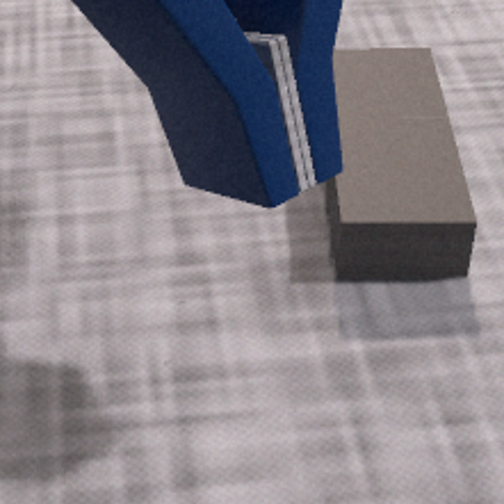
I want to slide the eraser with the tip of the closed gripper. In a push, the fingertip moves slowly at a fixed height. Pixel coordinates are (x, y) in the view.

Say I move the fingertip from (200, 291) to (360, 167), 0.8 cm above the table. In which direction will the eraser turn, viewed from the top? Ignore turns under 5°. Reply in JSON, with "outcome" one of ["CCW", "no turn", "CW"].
{"outcome": "CCW"}
